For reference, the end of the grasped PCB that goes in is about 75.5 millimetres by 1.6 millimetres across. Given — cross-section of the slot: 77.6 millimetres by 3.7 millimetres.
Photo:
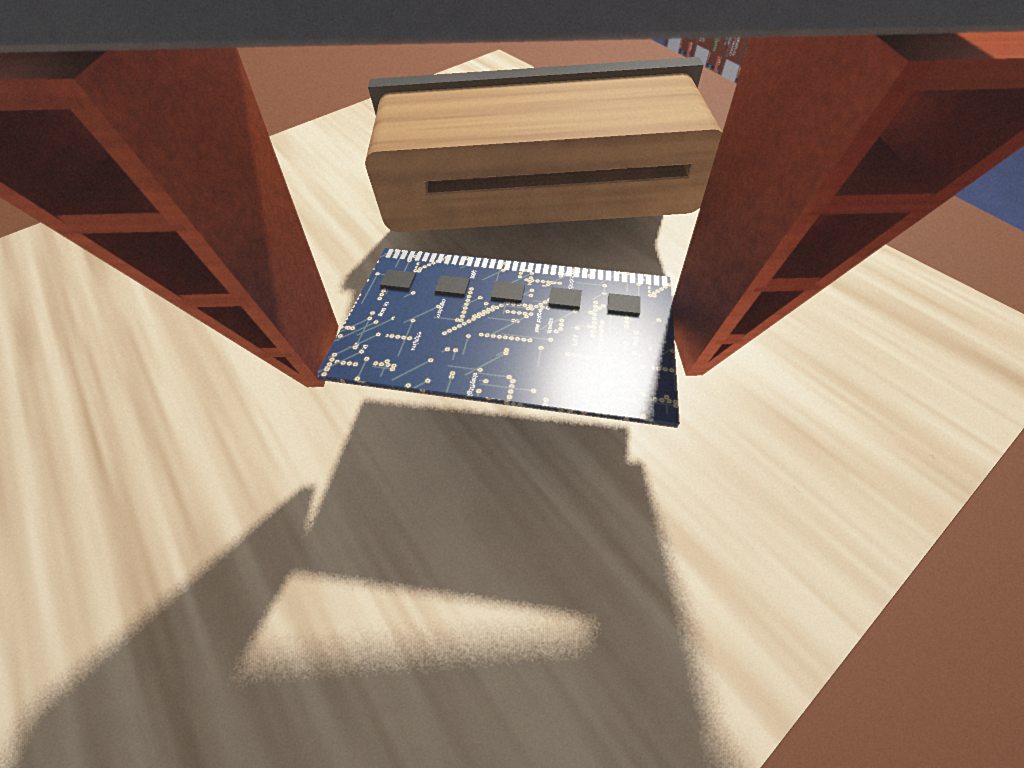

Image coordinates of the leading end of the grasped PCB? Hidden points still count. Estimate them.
(523, 263)

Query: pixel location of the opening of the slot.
(557, 179)

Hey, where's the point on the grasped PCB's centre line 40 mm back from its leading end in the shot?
(494, 382)

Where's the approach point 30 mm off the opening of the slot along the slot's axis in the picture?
(569, 247)

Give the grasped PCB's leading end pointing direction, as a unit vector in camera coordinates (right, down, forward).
[0.16, -0.78, 0.60]

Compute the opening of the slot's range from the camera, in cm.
14.9 cm

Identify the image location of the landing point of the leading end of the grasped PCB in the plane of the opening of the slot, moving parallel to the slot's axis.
(517, 193)

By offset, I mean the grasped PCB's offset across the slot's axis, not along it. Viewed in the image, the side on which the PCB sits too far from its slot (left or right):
Left

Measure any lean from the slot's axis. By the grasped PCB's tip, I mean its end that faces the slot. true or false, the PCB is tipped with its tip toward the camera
false

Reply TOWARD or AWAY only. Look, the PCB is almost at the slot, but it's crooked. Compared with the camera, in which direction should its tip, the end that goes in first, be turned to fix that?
TOWARD

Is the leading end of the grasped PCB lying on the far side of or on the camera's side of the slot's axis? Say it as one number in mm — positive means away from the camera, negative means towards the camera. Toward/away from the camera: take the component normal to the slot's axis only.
+2

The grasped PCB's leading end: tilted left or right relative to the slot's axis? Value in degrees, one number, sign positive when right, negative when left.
+11

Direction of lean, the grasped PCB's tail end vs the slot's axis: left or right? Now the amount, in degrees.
Left, 11°

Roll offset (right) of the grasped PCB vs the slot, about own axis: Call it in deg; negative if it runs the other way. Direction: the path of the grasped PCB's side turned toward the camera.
+2

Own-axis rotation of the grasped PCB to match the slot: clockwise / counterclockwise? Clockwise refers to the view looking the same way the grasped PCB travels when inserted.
Counterclockwise
